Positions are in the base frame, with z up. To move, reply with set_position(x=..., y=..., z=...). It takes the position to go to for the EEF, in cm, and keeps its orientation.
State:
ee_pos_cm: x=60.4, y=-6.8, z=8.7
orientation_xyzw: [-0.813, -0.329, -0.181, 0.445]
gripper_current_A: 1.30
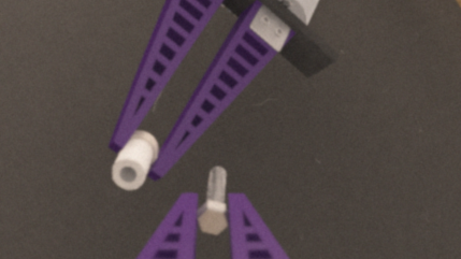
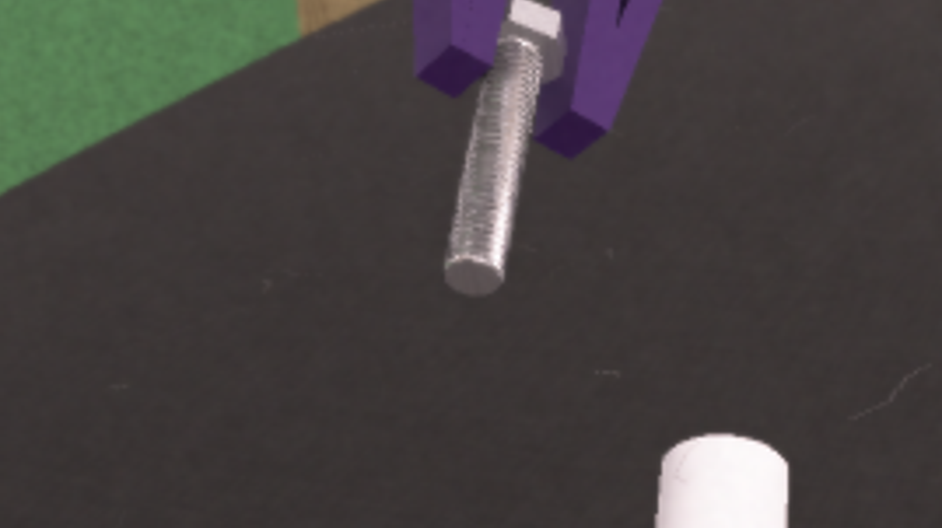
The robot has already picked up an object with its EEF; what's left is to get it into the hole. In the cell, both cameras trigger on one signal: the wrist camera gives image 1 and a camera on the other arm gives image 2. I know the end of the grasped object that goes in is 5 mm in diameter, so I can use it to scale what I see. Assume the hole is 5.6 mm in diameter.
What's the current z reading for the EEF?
8.7 cm
